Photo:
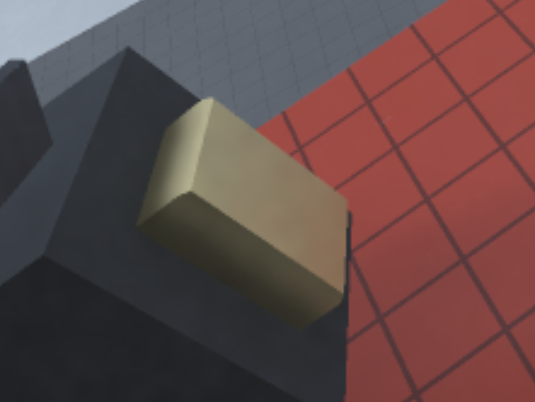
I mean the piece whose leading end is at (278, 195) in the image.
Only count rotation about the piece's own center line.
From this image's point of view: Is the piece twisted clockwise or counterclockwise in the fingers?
Clockwise
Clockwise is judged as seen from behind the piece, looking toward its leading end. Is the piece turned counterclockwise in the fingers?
Yes
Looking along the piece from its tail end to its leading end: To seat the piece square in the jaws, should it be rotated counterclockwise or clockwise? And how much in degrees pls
7° clockwise
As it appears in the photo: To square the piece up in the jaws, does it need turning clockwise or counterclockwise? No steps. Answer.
Counterclockwise
